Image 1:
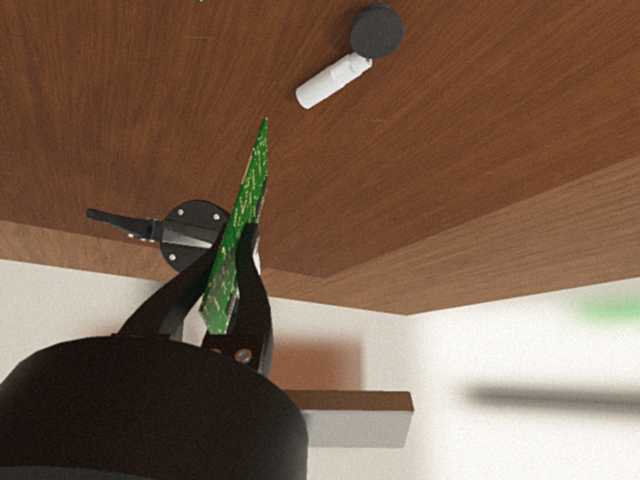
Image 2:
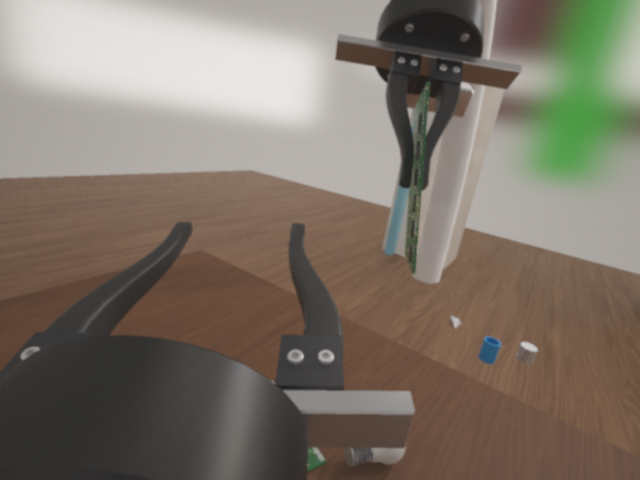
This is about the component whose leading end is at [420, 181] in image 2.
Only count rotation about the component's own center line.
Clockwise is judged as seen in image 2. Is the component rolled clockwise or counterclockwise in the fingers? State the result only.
Counterclockwise
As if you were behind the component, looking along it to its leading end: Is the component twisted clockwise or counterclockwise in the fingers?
Clockwise
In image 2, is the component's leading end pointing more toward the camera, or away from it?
Toward
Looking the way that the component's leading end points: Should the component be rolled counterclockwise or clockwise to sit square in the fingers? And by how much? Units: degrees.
8.1° counterclockwise
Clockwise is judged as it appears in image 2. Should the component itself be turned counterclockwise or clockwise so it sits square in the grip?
Clockwise
